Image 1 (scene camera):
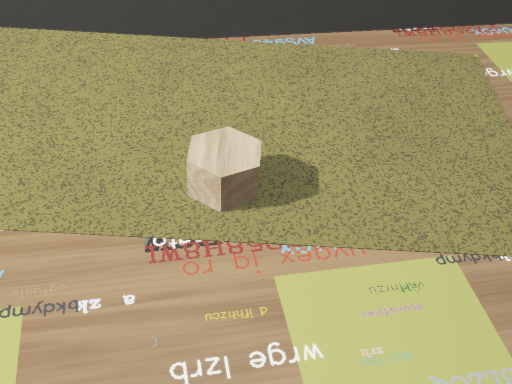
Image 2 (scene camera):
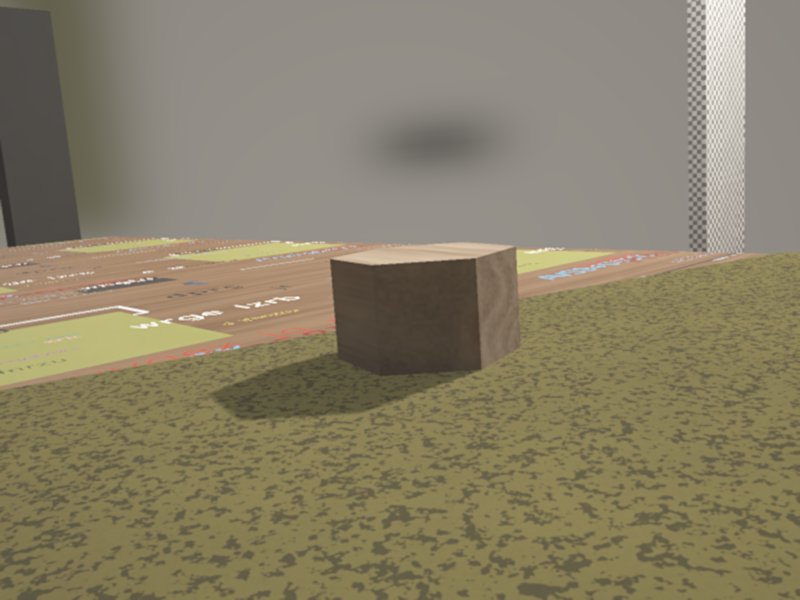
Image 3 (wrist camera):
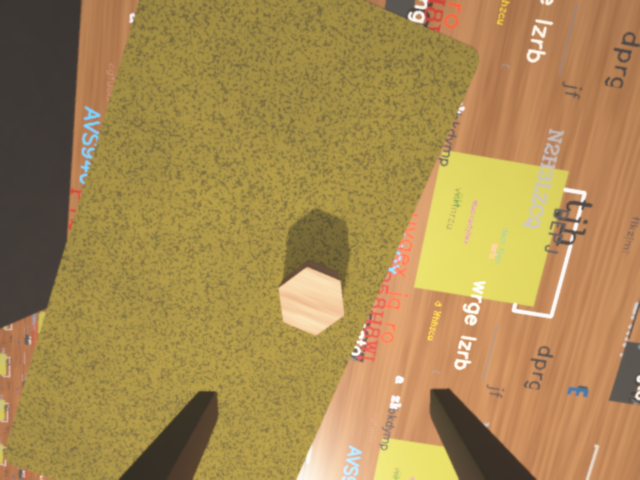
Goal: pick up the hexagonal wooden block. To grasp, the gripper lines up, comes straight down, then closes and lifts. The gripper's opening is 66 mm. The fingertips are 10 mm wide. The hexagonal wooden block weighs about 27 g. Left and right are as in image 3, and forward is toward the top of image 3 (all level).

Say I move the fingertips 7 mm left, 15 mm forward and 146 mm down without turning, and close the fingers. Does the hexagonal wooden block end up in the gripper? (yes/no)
no
